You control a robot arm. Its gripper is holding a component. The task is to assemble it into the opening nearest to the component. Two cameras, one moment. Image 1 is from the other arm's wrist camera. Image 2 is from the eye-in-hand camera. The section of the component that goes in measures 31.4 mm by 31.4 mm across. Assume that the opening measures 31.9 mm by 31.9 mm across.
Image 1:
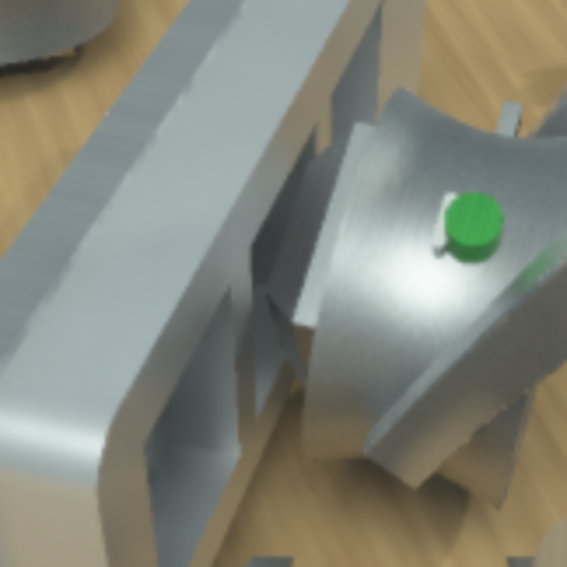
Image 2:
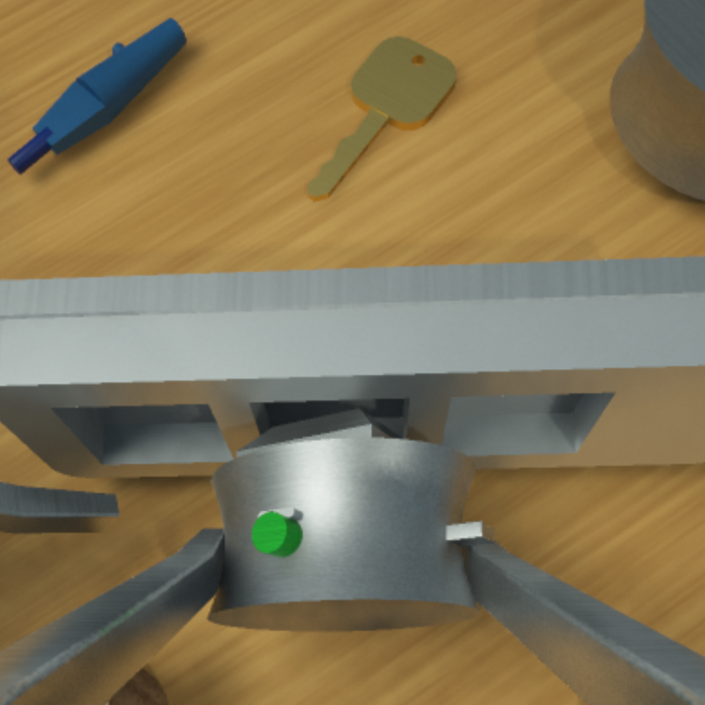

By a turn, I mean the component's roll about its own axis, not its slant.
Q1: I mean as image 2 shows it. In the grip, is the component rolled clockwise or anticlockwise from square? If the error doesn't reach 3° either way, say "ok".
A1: anticlockwise
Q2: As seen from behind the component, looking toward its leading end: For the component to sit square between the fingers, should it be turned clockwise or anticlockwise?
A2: clockwise
